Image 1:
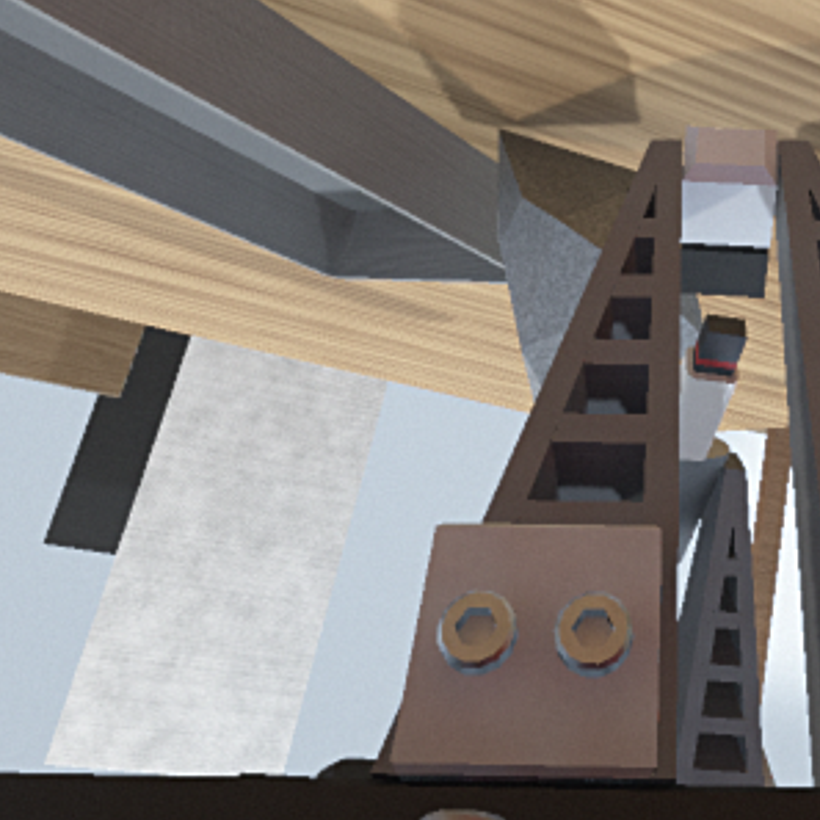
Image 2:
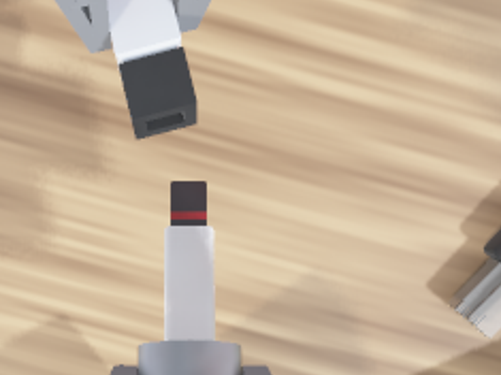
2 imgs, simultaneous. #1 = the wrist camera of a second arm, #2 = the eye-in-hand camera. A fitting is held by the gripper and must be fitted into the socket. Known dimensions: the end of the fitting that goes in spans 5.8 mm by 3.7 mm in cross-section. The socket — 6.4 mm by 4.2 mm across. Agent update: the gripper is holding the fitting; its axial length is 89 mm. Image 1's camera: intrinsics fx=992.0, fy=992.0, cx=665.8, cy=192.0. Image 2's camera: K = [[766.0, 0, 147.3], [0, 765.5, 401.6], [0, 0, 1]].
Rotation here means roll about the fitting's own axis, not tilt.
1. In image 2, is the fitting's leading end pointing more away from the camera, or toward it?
away
